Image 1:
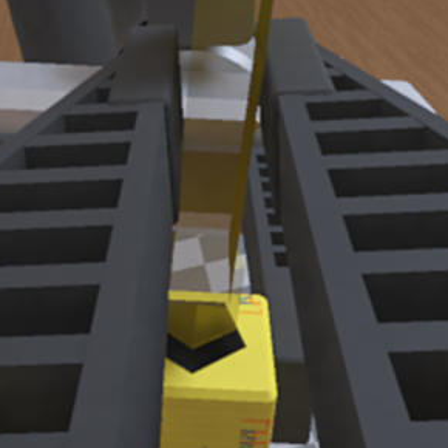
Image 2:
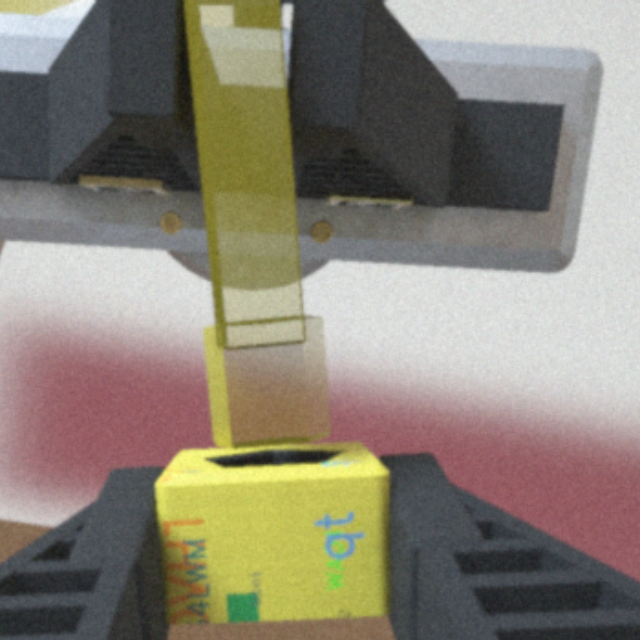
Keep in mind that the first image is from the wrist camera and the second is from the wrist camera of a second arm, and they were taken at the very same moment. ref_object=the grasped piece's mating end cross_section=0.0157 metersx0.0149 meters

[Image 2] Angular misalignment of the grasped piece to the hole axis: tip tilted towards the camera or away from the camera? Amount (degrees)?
towards, 2 deg
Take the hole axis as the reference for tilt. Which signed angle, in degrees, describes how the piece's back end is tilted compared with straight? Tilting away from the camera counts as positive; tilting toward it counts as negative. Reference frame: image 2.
+2°
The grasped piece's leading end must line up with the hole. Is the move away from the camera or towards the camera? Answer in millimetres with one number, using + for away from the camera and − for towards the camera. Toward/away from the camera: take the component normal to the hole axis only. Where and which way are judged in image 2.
1.5
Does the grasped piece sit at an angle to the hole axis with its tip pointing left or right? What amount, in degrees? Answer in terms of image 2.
right, 2 deg
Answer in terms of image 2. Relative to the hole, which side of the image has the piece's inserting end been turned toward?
Right
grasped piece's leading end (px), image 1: [193, 316]
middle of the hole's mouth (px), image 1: [192, 331]
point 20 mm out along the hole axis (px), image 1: [198, 244]
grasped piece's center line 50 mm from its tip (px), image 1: [221, 78]
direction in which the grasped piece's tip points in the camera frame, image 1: [-0.08, 0.88, 0.47]
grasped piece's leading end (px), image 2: [272, 442]
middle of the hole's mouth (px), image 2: [273, 457]
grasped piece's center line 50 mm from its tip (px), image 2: [236, 25]
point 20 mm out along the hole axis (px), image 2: [266, 301]
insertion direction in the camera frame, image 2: [0.05, 0.97, 0.23]
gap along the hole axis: 2.2 mm
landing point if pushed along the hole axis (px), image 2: [273, 459]
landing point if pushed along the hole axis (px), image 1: [193, 325]
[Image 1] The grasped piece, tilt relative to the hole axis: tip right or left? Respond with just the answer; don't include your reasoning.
left
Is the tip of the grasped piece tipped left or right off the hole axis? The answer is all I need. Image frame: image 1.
left
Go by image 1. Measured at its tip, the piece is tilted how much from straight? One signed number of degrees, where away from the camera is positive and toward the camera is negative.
+2°
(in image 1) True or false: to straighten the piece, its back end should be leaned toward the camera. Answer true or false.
false
